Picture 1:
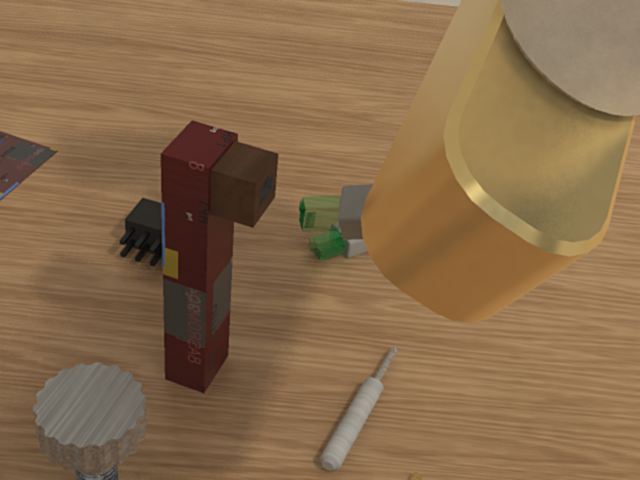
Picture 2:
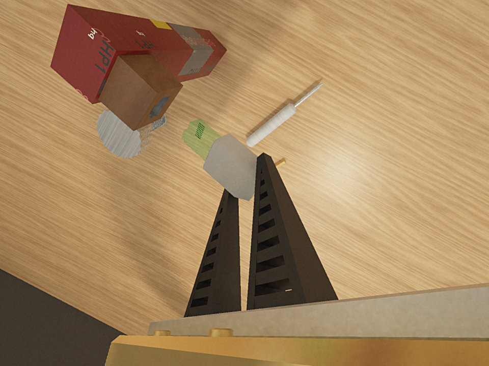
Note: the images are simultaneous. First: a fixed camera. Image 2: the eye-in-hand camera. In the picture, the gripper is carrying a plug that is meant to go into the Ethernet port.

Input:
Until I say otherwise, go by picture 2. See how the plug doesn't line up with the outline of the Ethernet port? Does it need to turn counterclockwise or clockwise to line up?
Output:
clockwise
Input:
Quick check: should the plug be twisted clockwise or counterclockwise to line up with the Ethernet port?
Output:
clockwise
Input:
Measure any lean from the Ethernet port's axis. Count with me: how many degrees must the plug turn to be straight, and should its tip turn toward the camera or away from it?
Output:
19 degrees, toward the camera.
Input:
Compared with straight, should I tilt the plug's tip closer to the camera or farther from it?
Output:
Closer to the camera.
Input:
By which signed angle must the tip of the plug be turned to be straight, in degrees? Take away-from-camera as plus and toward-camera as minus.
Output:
-19°
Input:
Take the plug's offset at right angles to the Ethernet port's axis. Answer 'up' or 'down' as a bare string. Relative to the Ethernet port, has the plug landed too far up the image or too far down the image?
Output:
up
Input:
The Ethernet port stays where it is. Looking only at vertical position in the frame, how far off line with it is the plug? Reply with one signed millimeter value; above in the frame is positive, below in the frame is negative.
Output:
+3 mm
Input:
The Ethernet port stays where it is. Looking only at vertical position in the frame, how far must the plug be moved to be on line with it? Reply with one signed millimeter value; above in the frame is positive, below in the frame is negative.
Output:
-3 mm
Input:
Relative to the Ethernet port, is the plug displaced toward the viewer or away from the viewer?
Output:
Away from the viewer
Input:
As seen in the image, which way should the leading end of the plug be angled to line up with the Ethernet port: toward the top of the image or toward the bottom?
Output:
top
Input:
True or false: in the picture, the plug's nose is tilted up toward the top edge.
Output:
False
